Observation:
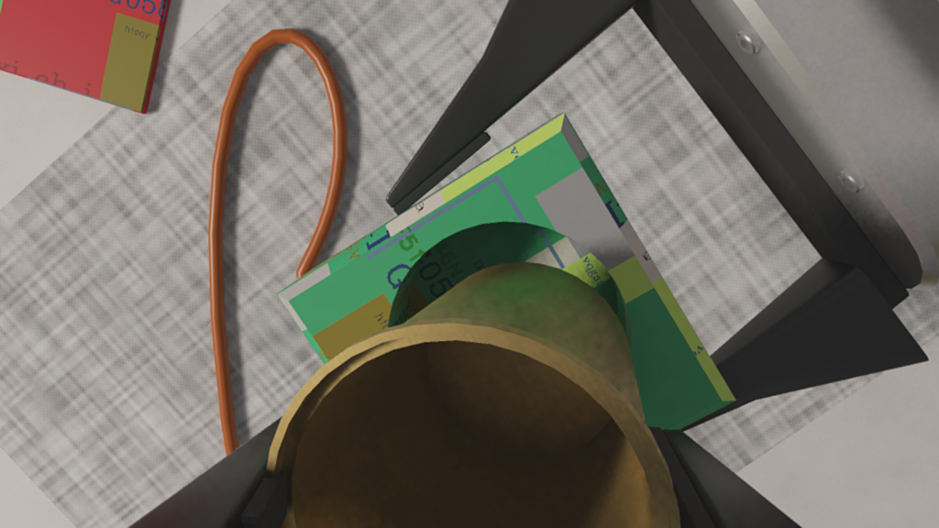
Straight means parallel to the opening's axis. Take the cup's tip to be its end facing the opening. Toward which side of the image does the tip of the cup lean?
Right

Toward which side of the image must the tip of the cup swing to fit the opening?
Left

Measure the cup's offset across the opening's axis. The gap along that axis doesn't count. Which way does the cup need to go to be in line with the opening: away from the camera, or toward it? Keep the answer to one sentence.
It needs to go toward the camera.

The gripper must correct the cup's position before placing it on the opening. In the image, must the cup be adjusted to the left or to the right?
To the left
